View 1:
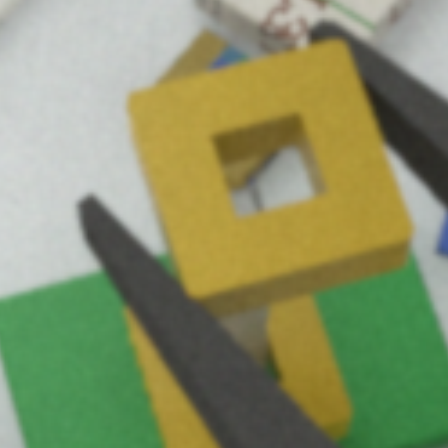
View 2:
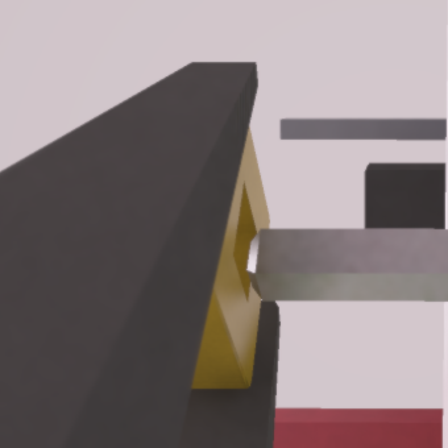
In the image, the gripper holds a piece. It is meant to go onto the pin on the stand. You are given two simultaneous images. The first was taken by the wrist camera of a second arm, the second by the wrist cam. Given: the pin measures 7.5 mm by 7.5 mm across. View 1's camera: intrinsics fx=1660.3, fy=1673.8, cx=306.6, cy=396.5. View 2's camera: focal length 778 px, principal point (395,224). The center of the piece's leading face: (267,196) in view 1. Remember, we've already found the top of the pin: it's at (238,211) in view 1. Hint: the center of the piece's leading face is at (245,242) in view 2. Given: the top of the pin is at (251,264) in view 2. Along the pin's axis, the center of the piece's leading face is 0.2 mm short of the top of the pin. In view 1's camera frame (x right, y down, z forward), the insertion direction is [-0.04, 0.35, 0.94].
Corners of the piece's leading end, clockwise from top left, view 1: (126,128), (338,73), (410,266), (190,328)
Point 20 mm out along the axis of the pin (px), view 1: (239,138)
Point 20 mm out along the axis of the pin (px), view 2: (113,264)
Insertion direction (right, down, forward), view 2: [1.00, 0.00, -0.01]
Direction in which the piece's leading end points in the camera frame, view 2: [1.00, 0.00, 0.00]
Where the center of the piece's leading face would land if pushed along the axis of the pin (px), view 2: (247,242)
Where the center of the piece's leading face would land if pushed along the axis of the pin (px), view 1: (267,197)
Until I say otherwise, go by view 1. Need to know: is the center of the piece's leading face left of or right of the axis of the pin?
Right
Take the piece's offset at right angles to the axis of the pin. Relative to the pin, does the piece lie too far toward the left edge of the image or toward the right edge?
It lies too far toward the right edge.
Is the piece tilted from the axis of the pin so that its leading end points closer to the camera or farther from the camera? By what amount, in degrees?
0 degrees
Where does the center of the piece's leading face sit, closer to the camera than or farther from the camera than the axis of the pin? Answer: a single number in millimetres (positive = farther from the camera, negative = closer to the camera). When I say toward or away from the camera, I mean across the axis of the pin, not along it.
2.2
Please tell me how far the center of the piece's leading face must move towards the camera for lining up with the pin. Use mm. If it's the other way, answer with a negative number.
2.2
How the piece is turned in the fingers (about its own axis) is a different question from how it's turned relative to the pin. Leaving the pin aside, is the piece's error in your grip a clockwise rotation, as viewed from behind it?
Yes
